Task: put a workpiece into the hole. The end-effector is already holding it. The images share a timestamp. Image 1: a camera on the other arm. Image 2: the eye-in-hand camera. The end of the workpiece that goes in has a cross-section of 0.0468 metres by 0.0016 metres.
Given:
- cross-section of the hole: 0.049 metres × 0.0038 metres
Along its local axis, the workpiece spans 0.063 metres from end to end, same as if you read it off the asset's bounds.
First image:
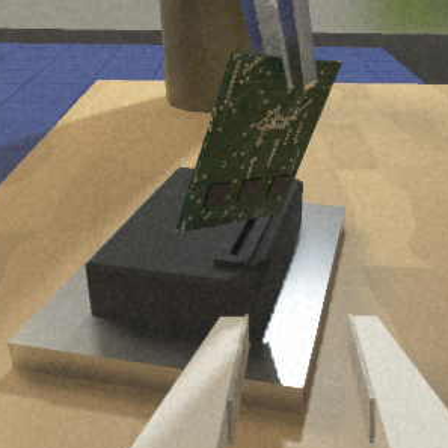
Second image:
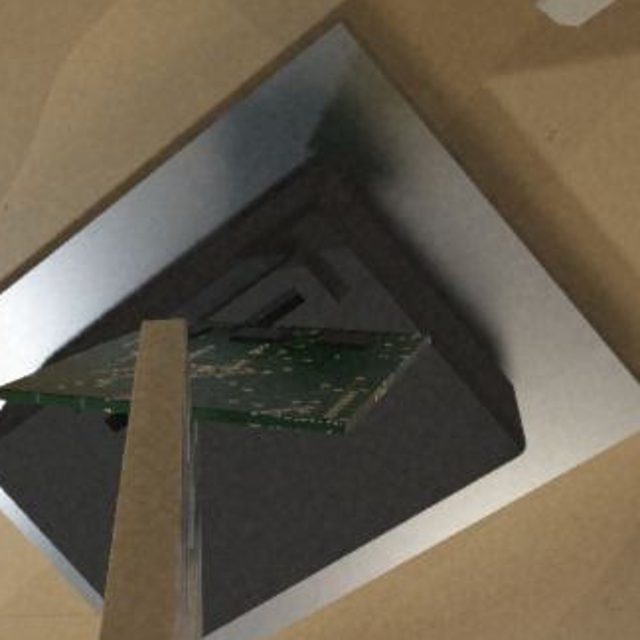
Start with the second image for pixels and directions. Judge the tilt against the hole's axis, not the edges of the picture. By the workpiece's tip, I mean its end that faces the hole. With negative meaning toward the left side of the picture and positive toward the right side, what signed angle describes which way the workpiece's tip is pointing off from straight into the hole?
+14°
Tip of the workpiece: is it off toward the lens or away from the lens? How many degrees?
Away from the lens, 12°
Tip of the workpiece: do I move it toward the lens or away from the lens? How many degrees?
Toward the lens, 12°
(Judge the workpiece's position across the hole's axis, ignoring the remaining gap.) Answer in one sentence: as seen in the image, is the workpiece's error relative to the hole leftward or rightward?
Its error is rightward.
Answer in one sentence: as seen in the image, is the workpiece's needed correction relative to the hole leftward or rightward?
Its needed correction is leftward.
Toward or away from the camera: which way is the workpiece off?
Toward the camera
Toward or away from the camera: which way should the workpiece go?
Away from the camera
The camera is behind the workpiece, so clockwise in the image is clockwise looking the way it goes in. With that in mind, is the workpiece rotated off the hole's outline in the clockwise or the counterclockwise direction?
It's rotated off in the clockwise direction.
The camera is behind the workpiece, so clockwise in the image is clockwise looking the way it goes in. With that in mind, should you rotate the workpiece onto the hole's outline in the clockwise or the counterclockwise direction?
Rotate it in the counterclockwise direction.
